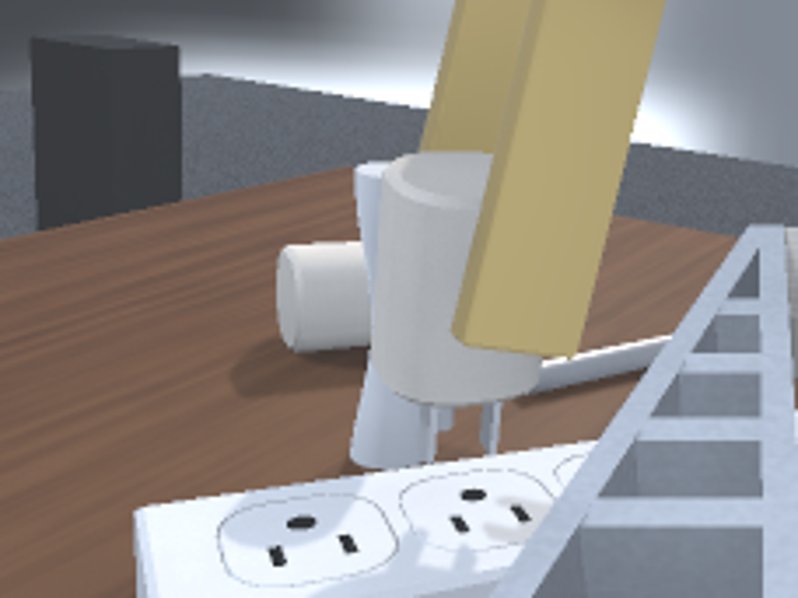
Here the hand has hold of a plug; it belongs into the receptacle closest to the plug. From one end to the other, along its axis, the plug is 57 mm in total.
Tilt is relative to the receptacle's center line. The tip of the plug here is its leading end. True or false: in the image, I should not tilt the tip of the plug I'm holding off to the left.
True

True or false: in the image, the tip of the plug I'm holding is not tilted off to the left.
False

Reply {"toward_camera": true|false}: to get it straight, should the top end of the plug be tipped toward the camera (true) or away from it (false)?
{"toward_camera": false}

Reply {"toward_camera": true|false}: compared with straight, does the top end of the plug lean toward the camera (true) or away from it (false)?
{"toward_camera": true}

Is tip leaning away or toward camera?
away

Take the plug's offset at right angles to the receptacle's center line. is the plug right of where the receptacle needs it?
no

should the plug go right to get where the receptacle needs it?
yes

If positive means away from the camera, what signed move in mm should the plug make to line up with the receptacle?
-2.4 mm

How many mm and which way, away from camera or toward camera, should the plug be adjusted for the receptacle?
2.4 mm toward the camera.
